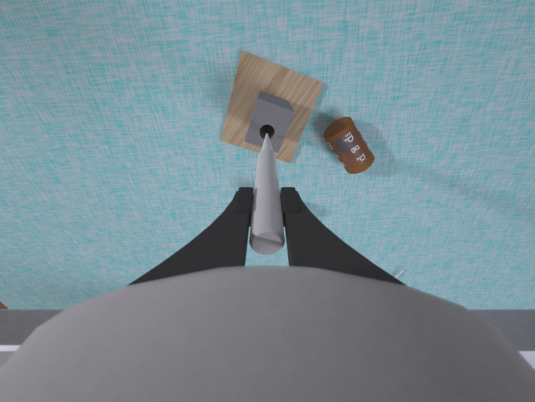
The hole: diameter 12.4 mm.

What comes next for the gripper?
It's lined up and straight, so slide it straight in.
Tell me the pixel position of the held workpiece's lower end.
[267, 134]
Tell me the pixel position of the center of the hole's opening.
[267, 132]
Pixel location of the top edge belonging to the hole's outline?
[267, 124]
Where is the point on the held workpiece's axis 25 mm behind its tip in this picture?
[267, 143]
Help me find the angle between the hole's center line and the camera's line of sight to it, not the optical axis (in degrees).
14
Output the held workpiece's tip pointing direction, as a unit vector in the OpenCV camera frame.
[0.00, -0.50, 0.87]
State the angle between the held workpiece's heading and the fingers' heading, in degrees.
0
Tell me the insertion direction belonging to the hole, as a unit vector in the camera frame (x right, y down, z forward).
[0.01, -0.50, 0.87]
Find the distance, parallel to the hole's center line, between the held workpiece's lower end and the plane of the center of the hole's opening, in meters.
Hard to tell when looking along the axis: about 0.0030 to 0.0220 m. A side view would settle it.
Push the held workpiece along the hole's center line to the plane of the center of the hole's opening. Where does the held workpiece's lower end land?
[267, 132]
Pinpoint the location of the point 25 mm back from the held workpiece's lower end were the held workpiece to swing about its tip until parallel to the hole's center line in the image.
[266, 143]
